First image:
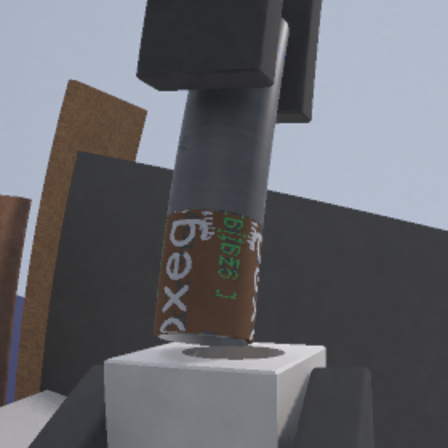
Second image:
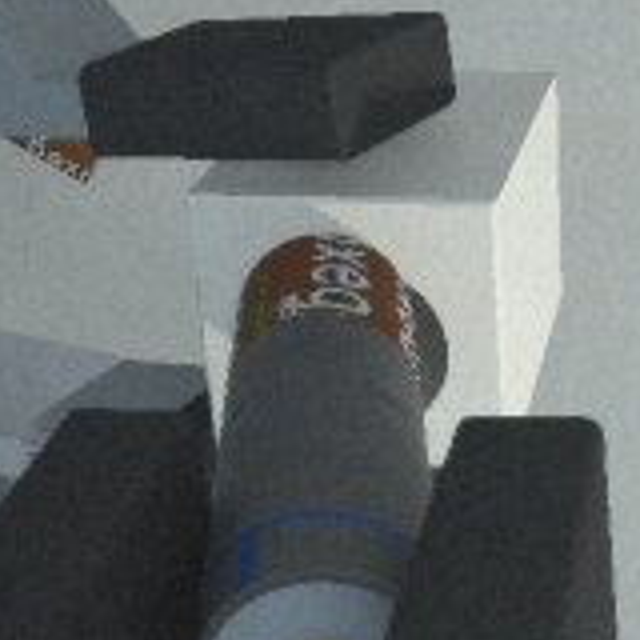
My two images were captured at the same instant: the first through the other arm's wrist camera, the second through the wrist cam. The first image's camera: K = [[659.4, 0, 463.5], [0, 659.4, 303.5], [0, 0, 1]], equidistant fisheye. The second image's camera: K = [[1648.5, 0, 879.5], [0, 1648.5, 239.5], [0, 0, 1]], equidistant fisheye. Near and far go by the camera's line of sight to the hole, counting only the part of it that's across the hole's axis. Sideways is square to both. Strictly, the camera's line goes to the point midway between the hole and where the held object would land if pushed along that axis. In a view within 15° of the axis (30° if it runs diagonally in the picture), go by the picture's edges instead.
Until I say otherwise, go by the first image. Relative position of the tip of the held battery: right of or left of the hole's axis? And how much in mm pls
left, 5.6 mm

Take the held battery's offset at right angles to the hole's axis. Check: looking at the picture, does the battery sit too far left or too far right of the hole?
Too far left

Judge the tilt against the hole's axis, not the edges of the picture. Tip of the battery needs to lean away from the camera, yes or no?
Yes

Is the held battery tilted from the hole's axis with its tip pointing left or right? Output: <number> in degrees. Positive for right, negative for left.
-4.3

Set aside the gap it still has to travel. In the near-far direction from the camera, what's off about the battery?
It's too near the camera.

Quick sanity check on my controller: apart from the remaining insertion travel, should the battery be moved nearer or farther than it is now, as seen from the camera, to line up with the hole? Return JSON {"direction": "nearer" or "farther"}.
{"direction": "farther"}
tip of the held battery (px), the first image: (203, 340)
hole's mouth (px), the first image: (233, 351)
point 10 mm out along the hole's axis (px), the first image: (233, 296)
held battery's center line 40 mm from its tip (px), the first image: (227, 133)
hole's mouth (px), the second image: (360, 349)
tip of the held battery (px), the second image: (324, 315)
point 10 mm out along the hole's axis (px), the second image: (338, 392)
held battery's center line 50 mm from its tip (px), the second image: (323, 570)
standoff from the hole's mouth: 2.1 mm
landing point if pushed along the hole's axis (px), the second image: (329, 307)
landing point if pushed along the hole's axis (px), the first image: (203, 352)
